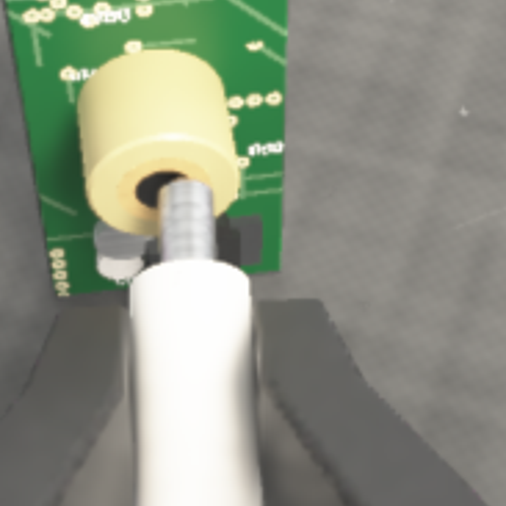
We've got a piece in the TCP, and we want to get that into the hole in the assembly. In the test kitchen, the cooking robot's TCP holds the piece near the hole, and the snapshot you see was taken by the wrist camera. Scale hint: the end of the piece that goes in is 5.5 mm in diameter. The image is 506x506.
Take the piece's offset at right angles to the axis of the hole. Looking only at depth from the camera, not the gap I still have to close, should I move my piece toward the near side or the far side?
Toward the far side.
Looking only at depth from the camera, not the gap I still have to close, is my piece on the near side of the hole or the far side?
It's on the near side.
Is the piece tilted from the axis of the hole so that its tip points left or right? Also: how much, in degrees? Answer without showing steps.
6° right
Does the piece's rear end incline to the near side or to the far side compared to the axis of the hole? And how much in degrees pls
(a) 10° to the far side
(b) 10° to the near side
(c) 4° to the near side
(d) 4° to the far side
a
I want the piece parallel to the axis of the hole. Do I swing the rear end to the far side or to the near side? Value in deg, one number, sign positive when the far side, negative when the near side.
-10
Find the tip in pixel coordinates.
(185, 187)
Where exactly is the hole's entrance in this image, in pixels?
(164, 189)
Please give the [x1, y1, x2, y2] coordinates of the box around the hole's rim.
[134, 169, 193, 209]
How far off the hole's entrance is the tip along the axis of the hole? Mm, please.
1.5 mm
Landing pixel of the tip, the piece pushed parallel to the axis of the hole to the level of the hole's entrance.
(183, 176)
